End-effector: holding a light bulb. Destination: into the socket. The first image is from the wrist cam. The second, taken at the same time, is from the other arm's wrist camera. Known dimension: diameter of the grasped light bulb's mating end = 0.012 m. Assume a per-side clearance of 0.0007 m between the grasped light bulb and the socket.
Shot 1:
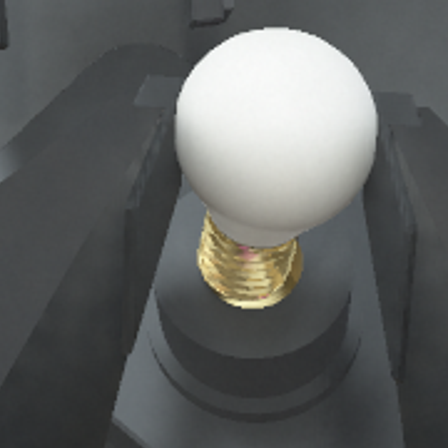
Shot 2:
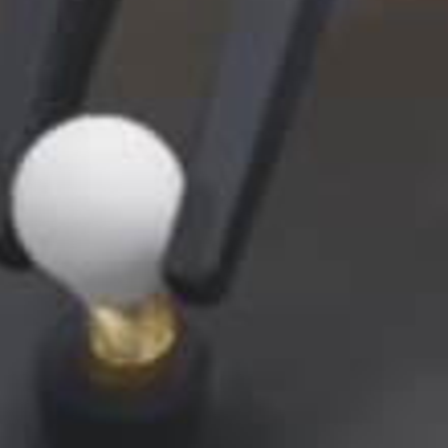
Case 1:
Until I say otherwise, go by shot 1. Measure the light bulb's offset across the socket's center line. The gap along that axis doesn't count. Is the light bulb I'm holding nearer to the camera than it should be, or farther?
It's nearer than it should be.

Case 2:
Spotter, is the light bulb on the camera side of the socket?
Yes

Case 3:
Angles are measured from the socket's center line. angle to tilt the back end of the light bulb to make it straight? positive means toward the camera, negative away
+7°

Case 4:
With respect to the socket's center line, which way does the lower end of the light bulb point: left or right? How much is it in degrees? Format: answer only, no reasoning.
10° left

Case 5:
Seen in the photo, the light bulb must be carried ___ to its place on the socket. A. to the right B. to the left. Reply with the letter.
A

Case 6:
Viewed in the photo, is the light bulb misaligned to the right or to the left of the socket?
Left
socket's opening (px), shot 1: (251, 259)
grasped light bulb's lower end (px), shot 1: (242, 263)
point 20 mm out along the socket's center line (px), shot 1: (248, 178)
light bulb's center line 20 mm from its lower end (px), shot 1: (266, 163)
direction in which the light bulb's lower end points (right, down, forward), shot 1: [-0.10, 0.75, 0.66]
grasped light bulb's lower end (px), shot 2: (133, 338)
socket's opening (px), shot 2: (123, 356)
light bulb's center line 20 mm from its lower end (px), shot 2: (108, 236)
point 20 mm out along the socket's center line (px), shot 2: (124, 248)
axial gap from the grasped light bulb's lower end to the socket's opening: 2 mm
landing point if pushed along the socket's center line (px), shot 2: (133, 350)
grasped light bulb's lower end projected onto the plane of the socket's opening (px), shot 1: (243, 272)

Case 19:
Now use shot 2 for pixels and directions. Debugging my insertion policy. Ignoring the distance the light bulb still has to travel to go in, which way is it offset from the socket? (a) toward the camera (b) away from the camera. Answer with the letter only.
b

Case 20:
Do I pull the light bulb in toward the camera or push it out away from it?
Pull it in toward the camera, 1 mm.
